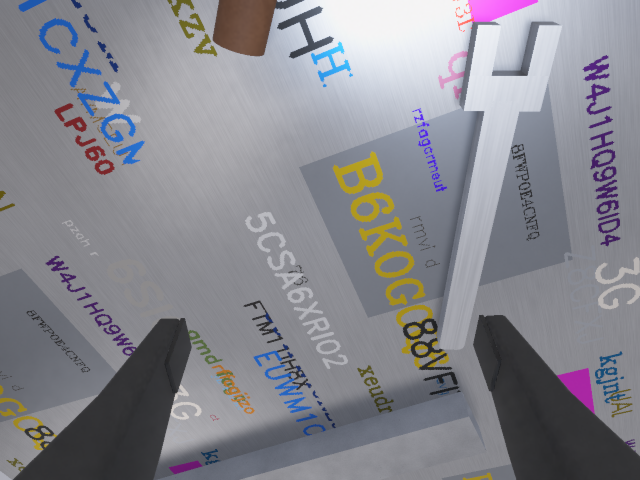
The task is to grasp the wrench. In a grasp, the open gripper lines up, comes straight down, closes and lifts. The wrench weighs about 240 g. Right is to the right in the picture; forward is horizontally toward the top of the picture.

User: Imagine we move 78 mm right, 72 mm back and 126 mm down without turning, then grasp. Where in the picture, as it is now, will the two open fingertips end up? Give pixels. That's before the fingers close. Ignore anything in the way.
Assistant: [399, 267] and [534, 265]

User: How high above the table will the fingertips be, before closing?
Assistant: 5 mm

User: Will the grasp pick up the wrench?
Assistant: Yes.

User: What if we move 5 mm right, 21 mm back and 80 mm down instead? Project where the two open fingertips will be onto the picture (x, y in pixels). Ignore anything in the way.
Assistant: [252, 235] and [430, 233]

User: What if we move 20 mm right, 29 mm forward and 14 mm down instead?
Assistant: [262, 211] and [559, 206]

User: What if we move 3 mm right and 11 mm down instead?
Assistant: [208, 304] and [475, 301]

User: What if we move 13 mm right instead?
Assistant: [239, 332] and [527, 330]

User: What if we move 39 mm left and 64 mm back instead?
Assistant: [100, 471] and [323, 470]

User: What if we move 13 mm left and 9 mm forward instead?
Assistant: [130, 305] and [428, 302]
